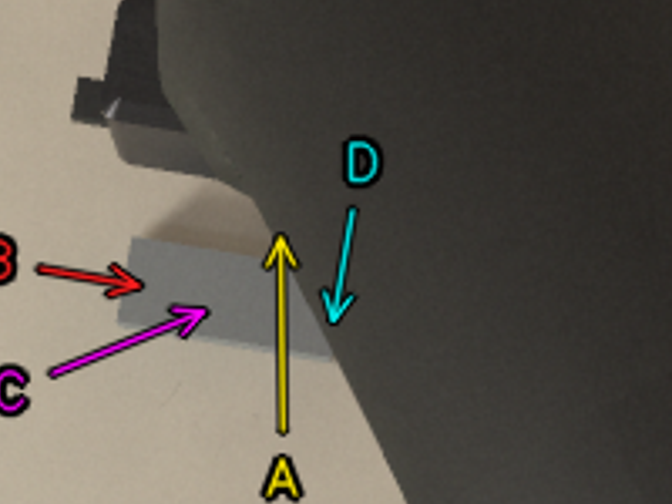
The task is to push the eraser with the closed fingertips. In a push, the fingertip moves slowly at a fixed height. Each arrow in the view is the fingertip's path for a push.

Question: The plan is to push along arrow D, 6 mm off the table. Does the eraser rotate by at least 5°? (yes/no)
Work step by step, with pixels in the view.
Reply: The push goes from [352, 209] to [333, 320].
In the view, it goes mostly down.
The center of mass is at [232, 300].
The push's line passes right of the center of mass.
Pushing down, right of the center of mass, turns it clockwise.
Answer: yes
